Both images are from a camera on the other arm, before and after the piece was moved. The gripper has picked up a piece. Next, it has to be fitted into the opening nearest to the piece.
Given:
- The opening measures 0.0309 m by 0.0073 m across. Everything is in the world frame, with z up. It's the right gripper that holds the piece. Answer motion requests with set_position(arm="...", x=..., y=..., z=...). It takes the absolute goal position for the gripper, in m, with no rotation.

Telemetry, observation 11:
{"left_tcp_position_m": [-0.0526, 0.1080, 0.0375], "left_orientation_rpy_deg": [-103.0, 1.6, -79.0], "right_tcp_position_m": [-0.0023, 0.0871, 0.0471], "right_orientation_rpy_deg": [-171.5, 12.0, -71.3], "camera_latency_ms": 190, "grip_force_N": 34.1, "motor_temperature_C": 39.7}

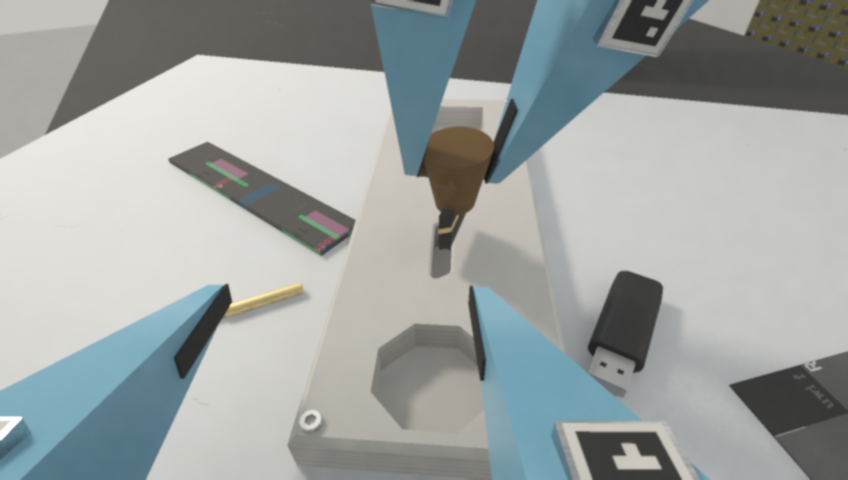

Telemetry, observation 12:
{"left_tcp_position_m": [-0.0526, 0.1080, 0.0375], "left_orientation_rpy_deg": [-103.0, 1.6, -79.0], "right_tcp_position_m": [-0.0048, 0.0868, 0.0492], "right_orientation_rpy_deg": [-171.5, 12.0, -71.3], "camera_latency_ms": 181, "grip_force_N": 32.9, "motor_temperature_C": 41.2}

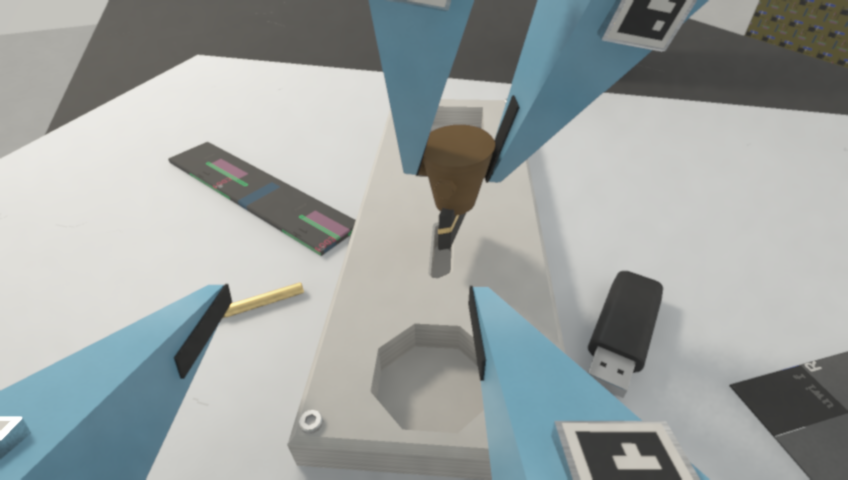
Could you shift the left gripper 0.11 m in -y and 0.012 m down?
set_position(arm="left", x=-0.0526, y=-0.0020, z=0.0255)
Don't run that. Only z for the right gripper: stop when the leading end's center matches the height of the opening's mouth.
set_position(arm="right", x=-0.0048, y=0.0868, z=0.0392)
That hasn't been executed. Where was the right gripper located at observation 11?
[-0.0023, 0.0871, 0.0471]
